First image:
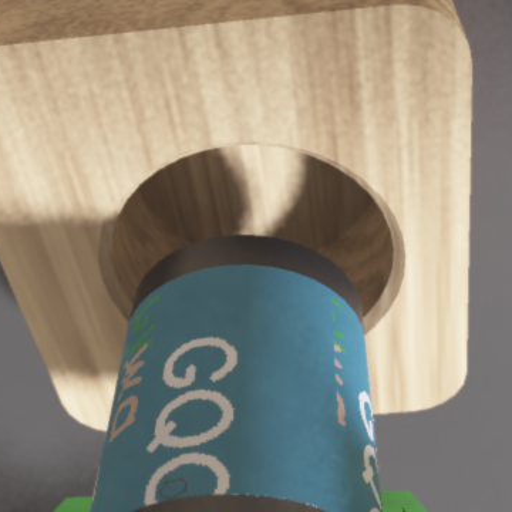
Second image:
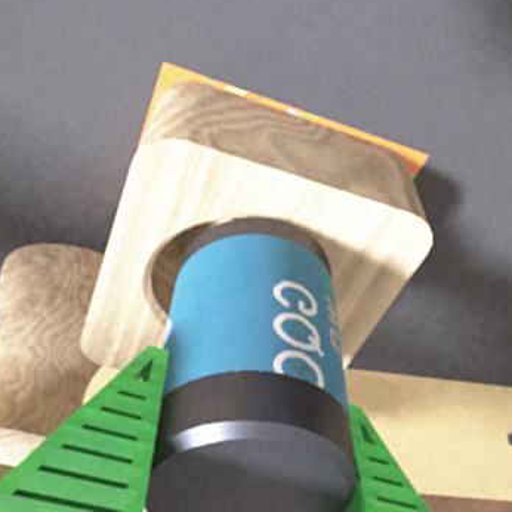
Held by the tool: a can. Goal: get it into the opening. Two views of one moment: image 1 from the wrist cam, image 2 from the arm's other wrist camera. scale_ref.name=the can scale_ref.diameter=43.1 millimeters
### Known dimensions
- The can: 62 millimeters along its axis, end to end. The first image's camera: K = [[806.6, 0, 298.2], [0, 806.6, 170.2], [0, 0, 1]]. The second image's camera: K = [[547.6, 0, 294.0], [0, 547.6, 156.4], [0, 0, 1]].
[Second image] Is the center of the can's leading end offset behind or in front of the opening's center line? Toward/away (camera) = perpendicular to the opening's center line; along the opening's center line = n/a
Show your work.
The second image: leading end at (256, 272), opening at (237, 291)
The first image: leading end at (248, 311), opening at (252, 268)
Let g be the gap along the axis, d the offset away from the second image's camera, and s the offset to the right in the second image
s ≈ 4.9 mm
In the second image it looks -5.6 mm out along the axis: 0.73 g + 0.69 d - 0.01 s = -5.6
In the first image it looks 8.1 mm out along the axis: 0.68 g - 0.65 d + 0.33 s = 8.1
Solving: g = 0.9 mm, d = -9.0 mm
Answer: in front
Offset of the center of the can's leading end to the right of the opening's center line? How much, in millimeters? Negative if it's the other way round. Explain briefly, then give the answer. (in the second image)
Leading end at (256, 272), opening at (237, 291)
Gap along the axis ≈ 0.8 mm
Pushed straight in, it lands at (256, 270)
Its miss has a component of 16.9 px to the right
Scale that way ≈ 3.41 px/mm
Offset = 16.9 / 3.41 = 5.0 mm
Answer: 5.0
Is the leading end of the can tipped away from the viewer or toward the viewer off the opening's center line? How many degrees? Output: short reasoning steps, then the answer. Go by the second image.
If it were straight, the can would be seen about 45° from end-on
It's seen about 43° from end-on
Its tail end leans 45 - 43 = 2° toward the viewer, so its leading end points away from the viewer
Answer: away, 2°
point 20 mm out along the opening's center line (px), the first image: (247, 352)
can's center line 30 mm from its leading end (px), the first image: (241, 451)
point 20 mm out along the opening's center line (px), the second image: (232, 347)
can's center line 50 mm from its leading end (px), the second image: (249, 437)
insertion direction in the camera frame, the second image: [-0.02, -0.54, 0.84]
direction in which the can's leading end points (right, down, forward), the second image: [-0.03, -0.51, 0.86]
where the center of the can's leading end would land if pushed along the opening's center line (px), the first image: (248, 307)
